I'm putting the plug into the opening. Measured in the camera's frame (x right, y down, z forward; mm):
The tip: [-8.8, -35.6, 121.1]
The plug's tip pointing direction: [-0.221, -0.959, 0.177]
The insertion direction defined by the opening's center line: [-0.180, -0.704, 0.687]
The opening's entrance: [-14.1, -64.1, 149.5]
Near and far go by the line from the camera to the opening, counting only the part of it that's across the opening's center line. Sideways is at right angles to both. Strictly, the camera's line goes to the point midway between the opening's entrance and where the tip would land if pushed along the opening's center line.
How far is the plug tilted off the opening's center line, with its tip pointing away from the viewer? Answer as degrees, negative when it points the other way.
-33
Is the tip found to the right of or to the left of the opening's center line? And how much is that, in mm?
left, 1.9 mm
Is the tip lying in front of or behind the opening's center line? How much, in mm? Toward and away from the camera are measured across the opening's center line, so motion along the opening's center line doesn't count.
in front, 0.8 mm
